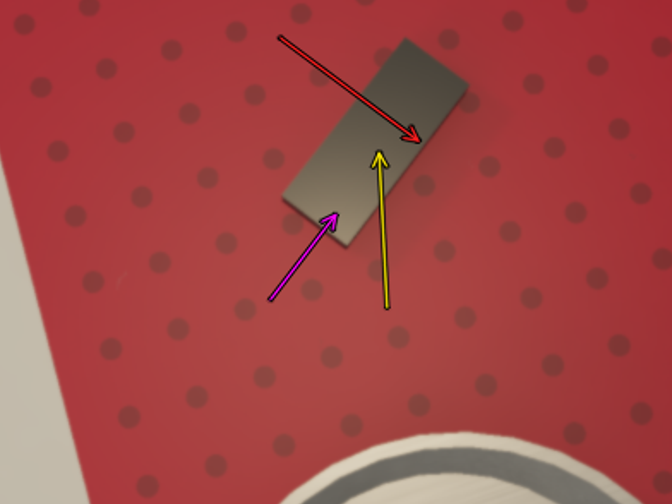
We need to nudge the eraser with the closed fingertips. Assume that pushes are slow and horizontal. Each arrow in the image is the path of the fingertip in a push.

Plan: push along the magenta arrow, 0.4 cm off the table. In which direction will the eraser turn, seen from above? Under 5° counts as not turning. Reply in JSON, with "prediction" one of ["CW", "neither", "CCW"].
{"prediction": "neither"}
